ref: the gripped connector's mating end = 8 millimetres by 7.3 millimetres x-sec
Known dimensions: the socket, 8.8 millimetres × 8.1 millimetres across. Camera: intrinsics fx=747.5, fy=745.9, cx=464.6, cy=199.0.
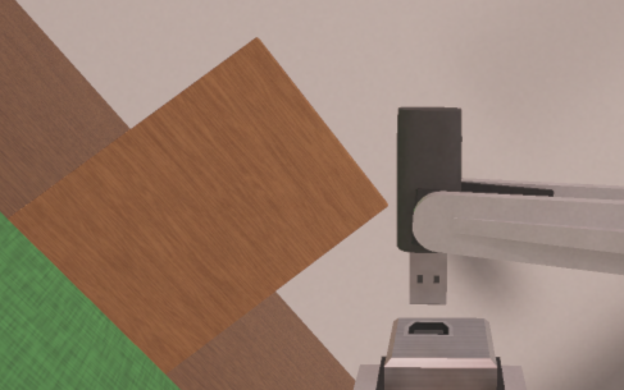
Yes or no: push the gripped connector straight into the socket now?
Yes. It's lined up and straight, so guide it straight in.
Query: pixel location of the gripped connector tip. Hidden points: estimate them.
(428, 299)
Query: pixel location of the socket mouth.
(428, 328)
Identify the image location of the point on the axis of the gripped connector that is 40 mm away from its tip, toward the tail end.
(429, 115)
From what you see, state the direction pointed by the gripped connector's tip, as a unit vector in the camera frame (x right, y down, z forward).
[-0.02, 0.98, 0.18]
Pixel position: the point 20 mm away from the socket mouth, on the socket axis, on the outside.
(429, 239)
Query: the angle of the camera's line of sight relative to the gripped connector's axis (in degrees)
72 deg
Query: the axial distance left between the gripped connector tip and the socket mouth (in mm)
6.6 mm
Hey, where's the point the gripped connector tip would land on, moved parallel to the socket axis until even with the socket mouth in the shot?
(427, 328)
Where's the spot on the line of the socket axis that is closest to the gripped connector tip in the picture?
(429, 299)
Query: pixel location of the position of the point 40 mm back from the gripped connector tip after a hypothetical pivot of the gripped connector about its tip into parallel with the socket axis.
(430, 115)
